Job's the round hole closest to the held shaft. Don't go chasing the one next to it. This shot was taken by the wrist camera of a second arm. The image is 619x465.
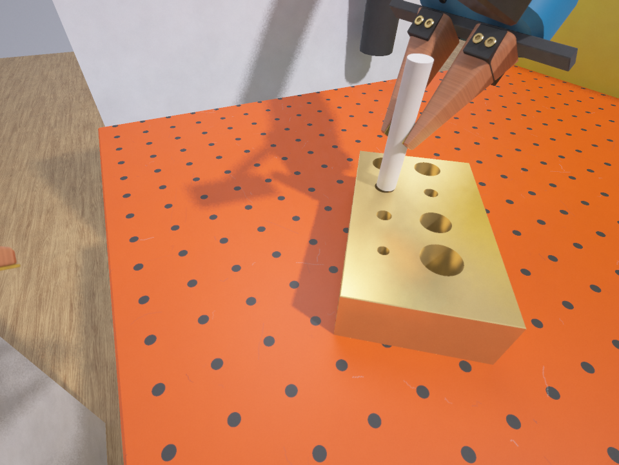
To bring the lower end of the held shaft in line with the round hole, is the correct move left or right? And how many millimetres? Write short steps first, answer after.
Tip at (386,185), round hole at (384,187)
Gap along the axis ≈ 0.7 mm
Pushed straight in, it lands at (385,185)
Its miss has a component of 1.0 px right
Scale that way ≈ 1.22 px/mm
Offset = 1.0 / 1.22 = 0.8 mm
So: 0.8 mm left
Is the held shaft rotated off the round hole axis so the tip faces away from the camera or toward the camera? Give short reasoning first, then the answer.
If it were straight, the held shaft would be seen about 57° from end-on
It's seen about 52° from end-on
Its top leans 57 - 52 = 5° toward the camera, so its tip points away from the camera
So: away
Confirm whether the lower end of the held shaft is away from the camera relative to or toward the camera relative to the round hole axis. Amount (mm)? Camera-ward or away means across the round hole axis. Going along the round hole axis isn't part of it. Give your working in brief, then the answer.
Tip at (386,185), round hole at (384,187)
Gap along the axis ≈ 0.7 mm
Pushed straight in, it lands at (385,185)
Its miss has a component of 1.5 px away from the camera
Scale that way ≈ 0.67 px/mm
Offset = 1.5 / 0.67 = 2.2 mm
So: 2.2 mm away
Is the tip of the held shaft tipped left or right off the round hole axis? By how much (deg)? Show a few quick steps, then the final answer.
Tip at (386,185)
50 mm back along its center line: (400,131)
If it were straight, that would be at (399,128)
The difference has a component of 2.0 px right
At about 1.41 px/mm, that's 2.0 / 1.41 = 1.4 mm
Its top leans asin(1.4 / 50) = 2° that way, so its tip points left
So: 2 degrees left
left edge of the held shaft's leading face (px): (376,183)
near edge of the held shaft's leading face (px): (384,190)
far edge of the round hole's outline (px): (385,181)
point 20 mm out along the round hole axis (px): (389,166)
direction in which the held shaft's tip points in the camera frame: [-0.02, 0.68, 0.74]
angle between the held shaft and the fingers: 39 degrees
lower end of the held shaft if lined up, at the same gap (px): (384,186)
